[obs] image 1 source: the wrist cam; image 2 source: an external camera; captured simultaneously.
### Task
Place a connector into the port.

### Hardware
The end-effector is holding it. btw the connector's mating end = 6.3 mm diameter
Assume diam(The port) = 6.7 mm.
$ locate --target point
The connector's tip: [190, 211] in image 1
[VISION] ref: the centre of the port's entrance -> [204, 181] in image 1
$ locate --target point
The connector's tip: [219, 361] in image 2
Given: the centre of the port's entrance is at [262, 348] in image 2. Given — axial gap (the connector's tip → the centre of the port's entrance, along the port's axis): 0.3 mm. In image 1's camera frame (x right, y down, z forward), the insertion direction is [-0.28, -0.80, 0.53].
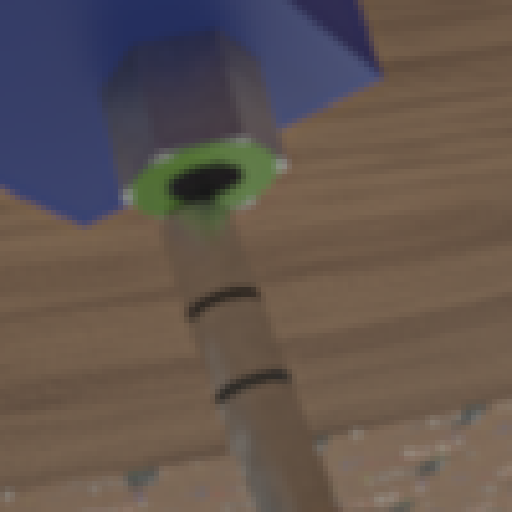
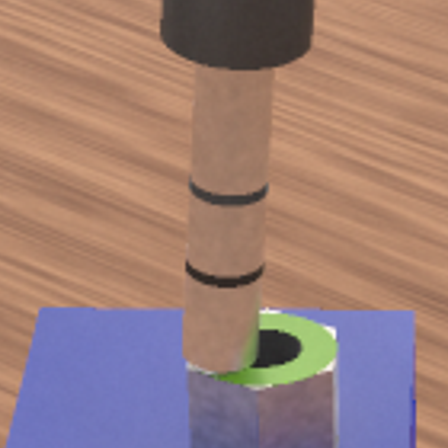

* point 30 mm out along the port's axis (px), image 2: [253, 18]
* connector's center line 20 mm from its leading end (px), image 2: [230, 148]
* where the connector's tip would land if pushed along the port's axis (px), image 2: [219, 365]
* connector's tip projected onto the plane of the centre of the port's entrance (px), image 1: [189, 208]
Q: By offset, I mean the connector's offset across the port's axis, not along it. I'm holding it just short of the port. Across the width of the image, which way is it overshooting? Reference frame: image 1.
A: To the left.
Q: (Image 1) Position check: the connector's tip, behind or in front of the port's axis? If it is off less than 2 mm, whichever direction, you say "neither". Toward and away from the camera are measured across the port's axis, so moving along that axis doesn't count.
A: behind
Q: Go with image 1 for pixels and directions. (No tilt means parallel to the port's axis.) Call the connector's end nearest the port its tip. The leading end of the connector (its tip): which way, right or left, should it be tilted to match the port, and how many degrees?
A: Right, 5°
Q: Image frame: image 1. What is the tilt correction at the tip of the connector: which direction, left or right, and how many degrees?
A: Right, 5°
